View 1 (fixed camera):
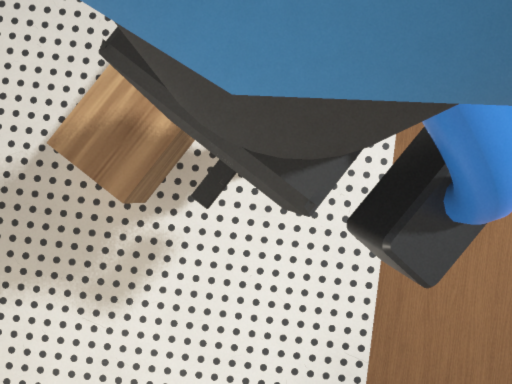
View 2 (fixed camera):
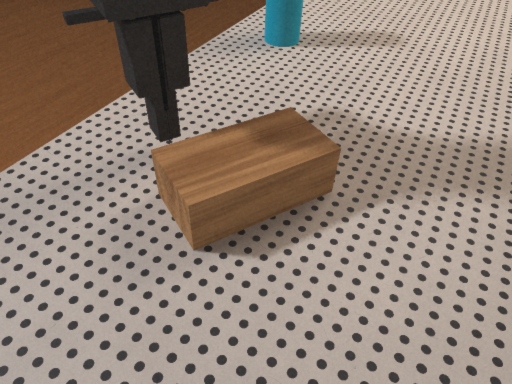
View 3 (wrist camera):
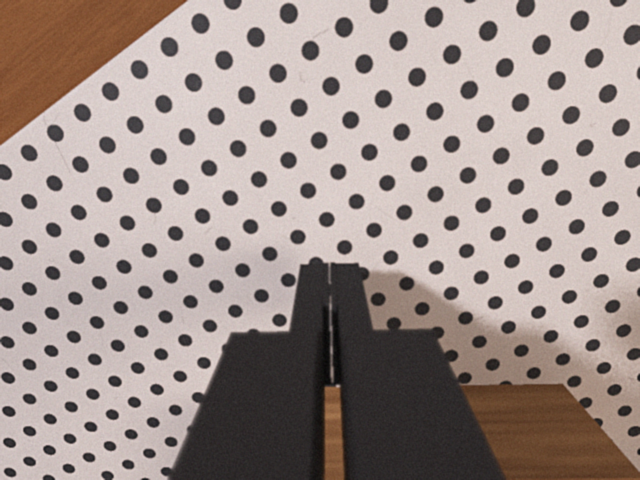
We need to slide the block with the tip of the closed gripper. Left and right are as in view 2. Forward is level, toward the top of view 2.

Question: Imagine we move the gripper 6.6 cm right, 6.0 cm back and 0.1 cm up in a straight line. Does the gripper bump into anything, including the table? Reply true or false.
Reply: true
